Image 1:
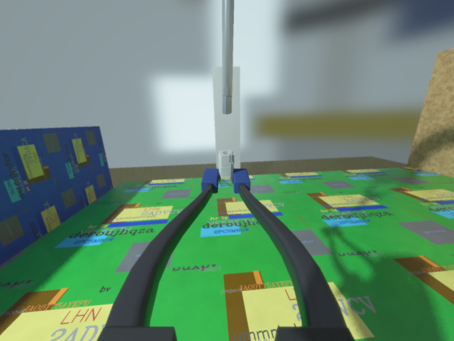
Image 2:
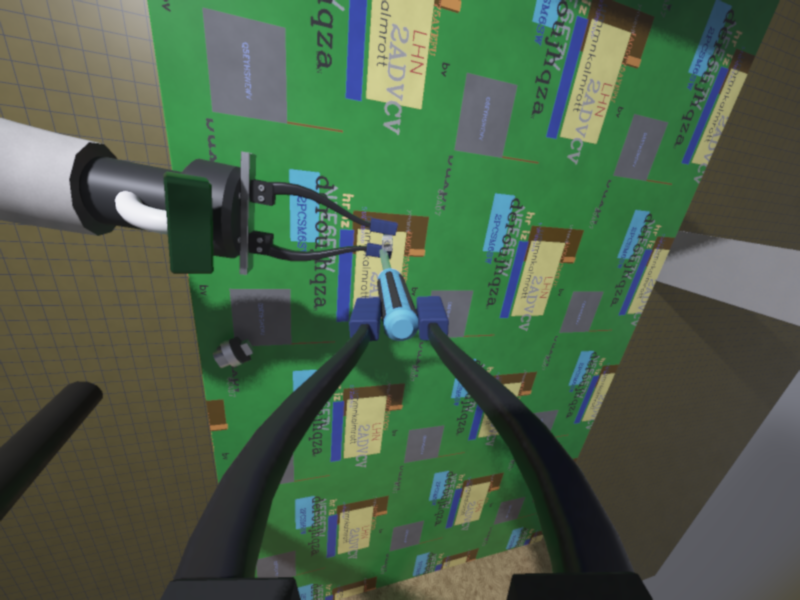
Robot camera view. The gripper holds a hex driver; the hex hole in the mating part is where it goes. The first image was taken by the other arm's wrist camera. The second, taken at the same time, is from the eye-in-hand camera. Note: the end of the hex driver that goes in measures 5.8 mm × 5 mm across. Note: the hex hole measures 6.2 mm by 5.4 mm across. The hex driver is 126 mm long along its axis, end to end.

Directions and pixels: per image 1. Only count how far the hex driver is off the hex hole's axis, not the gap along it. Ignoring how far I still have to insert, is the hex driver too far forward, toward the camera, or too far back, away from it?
It's too far forward.

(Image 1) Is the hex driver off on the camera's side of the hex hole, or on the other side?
the camera's side

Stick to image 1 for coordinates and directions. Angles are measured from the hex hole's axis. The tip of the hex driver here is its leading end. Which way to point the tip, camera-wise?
Away from the camera.

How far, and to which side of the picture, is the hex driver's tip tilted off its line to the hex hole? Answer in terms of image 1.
2° to the right

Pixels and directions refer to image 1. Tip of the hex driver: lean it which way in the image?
Left

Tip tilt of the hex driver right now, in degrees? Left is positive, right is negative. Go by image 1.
-2°
